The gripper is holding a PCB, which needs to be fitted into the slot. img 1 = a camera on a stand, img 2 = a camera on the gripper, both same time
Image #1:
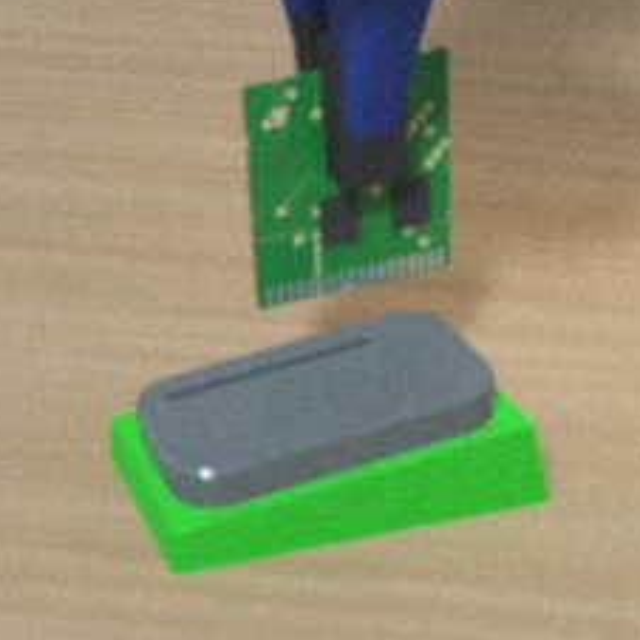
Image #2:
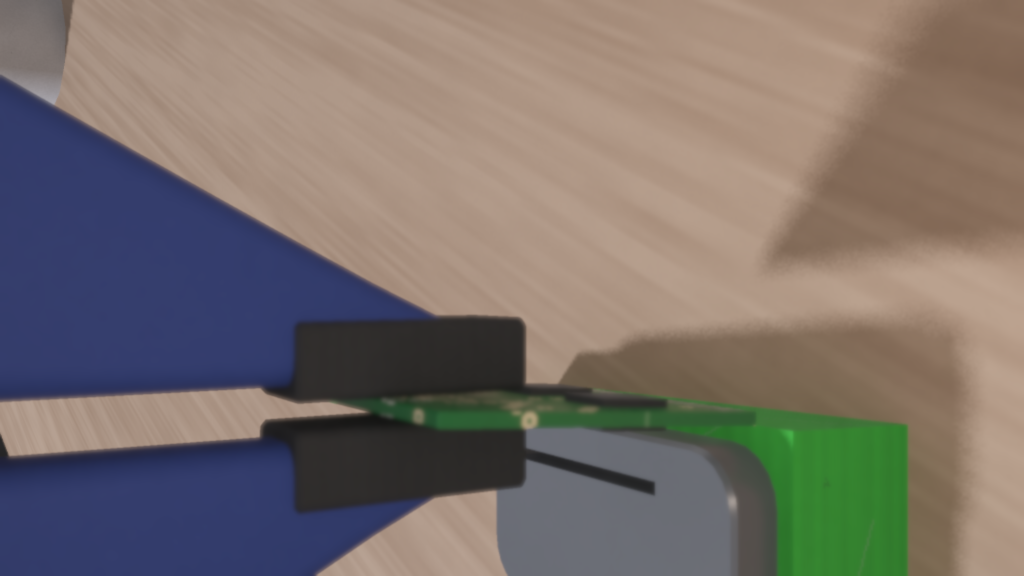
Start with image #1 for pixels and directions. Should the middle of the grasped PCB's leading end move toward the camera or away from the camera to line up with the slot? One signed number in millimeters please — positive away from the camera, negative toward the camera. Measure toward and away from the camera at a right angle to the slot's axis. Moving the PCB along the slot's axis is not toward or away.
-19.6
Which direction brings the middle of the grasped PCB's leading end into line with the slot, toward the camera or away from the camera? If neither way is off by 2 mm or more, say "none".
Toward
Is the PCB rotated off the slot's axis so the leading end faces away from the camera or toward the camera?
Toward
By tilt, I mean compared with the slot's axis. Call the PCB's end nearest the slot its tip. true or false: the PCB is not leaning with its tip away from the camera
true
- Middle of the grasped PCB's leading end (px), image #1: (354, 286)
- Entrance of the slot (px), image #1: (269, 368)
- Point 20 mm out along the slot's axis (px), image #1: (260, 270)
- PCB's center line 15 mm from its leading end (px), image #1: (351, 211)
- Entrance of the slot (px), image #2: (575, 467)
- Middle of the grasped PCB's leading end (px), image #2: (648, 402)
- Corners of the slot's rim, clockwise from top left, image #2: (511, 444), (655, 481), (655, 495), (511, 455)
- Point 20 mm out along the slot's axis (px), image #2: (460, 480)
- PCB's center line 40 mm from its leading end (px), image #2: (372, 400)
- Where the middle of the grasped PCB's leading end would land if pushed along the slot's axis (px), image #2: (669, 401)
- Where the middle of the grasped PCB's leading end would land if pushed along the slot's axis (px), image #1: (355, 303)
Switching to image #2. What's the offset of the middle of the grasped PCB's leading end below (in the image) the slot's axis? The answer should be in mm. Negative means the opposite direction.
-8.0
